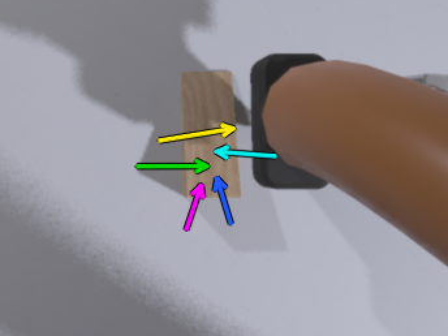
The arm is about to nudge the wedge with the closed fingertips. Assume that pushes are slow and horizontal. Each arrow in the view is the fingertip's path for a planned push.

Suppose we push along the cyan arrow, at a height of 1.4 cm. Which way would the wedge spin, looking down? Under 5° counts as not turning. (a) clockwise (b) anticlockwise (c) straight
c

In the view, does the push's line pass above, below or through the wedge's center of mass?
Through it

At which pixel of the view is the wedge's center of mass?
[209, 150]

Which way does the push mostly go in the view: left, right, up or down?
left

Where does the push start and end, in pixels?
From [274, 156] to [216, 151]
